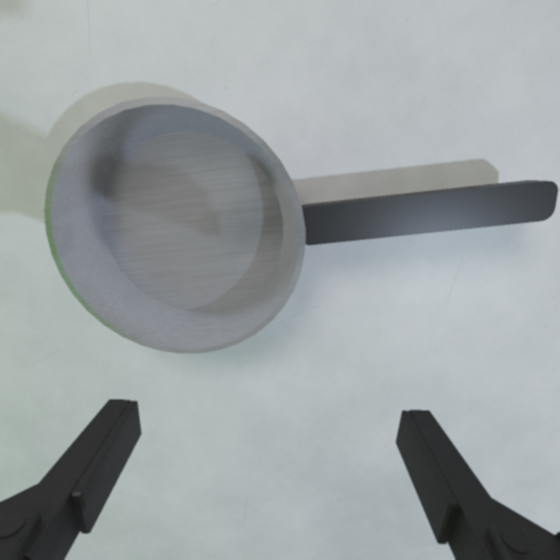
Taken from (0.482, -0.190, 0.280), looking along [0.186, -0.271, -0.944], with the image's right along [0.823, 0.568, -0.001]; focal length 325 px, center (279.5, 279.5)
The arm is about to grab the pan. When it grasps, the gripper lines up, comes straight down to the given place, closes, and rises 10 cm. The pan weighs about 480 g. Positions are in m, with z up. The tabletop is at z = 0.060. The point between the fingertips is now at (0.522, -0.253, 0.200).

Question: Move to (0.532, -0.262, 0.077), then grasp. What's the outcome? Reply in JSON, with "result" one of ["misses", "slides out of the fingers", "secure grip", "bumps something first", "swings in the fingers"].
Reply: {"result": "swings in the fingers"}

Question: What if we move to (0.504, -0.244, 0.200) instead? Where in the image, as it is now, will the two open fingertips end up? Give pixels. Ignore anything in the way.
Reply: (99, 369) and (372, 379)
